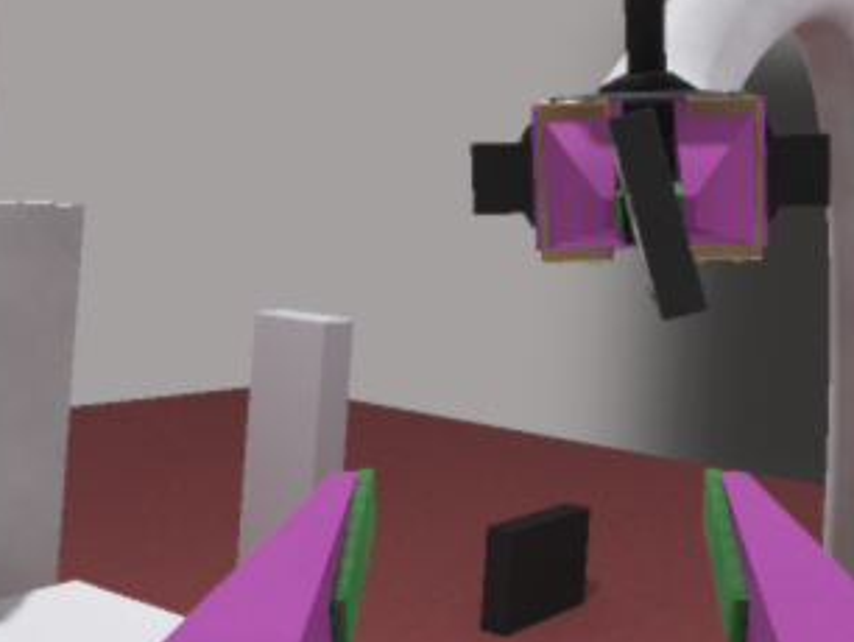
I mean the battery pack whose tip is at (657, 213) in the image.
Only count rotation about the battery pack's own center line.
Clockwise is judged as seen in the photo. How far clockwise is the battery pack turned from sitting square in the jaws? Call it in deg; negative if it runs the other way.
-14
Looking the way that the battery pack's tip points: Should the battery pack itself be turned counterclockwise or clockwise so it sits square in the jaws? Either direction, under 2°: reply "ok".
counterclockwise
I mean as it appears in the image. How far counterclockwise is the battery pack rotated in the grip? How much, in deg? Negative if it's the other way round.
14
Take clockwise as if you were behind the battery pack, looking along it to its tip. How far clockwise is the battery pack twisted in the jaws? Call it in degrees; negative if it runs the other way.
14
